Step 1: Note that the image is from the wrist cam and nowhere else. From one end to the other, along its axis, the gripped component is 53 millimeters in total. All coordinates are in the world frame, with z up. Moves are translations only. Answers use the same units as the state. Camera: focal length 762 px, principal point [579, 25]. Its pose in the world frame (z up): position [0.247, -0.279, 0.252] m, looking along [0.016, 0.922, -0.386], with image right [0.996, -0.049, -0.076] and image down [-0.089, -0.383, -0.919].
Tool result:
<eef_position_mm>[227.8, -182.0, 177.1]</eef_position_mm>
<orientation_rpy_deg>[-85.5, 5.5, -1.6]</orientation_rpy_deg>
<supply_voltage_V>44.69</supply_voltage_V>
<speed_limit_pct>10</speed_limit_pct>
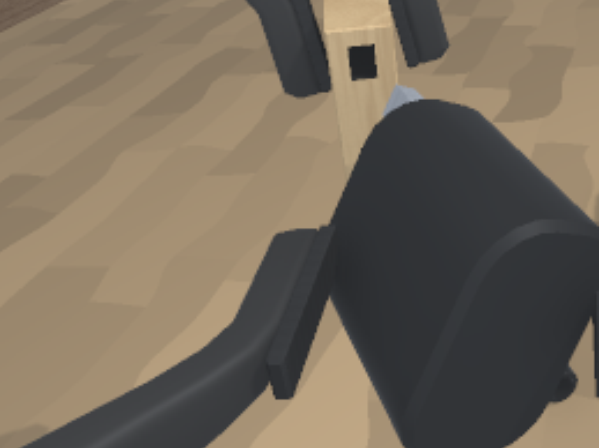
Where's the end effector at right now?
[227.8, -182.0, 177.1]
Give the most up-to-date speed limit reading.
10%
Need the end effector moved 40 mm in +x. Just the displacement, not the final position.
[40.0, 0.0, 0.0]
